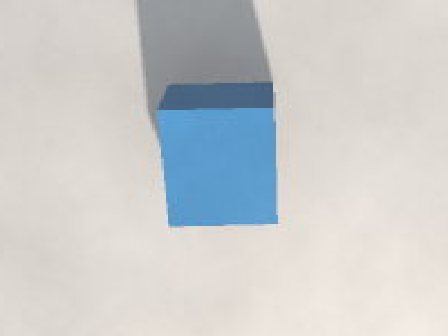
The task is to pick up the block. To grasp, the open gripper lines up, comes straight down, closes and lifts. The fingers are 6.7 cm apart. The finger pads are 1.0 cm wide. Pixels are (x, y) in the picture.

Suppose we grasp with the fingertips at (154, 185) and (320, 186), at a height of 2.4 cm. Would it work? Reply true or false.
true
